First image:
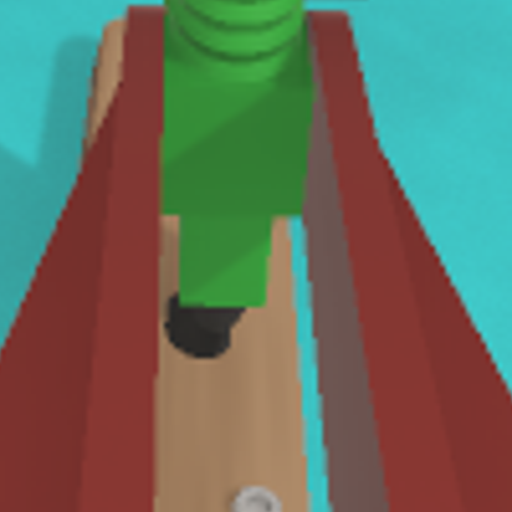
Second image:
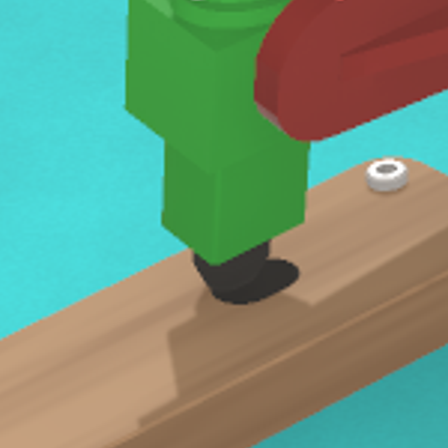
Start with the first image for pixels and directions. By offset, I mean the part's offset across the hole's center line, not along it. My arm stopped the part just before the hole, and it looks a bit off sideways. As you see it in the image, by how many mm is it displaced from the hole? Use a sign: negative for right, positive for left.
-2 mm
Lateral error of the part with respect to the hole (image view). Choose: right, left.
Right
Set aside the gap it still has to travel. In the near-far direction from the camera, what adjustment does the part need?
Move it nearer the camera.
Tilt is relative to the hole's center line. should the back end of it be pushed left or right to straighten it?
right
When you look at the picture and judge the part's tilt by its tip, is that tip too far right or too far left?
The tip is too far right.
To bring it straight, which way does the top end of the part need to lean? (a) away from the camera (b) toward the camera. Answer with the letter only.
a
